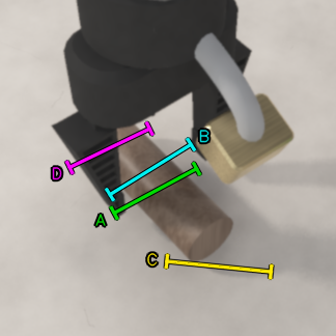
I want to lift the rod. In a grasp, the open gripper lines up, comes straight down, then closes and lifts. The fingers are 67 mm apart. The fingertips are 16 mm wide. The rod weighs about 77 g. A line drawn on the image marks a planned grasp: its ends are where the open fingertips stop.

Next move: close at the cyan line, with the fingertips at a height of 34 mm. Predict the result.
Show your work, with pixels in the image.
Open fingertips: [109, 194] and [191, 144]
Way in: clear.
The fingers overlap it by 4 mm from their tips.
They meet a corner or a slope.
That's too steep for friction to hold.
Answer: It slips out of the fingers as they lift.
